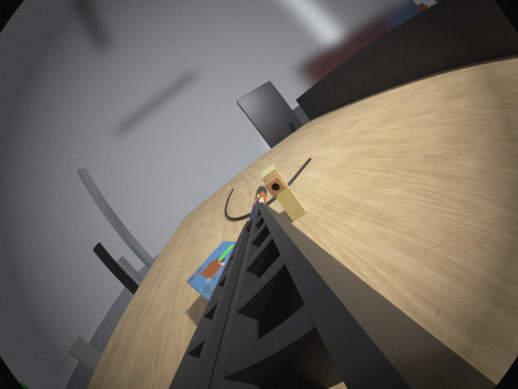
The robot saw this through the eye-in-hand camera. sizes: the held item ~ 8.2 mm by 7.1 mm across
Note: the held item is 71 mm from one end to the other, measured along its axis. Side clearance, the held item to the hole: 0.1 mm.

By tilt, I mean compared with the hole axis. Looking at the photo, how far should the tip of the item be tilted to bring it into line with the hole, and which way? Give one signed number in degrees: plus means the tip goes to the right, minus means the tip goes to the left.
-3°

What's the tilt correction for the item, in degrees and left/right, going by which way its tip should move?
3° left

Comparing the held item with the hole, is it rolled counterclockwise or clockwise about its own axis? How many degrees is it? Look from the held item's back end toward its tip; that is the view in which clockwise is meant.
Counterclockwise, 20 degrees

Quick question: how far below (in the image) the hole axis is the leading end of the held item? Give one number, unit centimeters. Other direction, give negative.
-0.1
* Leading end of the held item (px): [262, 190]
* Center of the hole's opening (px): [275, 187]
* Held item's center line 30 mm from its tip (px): [260, 201]
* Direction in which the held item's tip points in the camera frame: [0.06, -0.26, 0.96]
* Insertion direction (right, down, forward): [0.00, -0.29, 0.96]
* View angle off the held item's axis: 14 degrees

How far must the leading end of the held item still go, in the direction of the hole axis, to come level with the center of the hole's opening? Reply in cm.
Unclear at this size: roughly 1.2 to 3 cm. A closer look would settle it.
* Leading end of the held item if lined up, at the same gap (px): [277, 191]
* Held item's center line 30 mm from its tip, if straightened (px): [262, 202]
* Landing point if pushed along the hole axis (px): [261, 185]
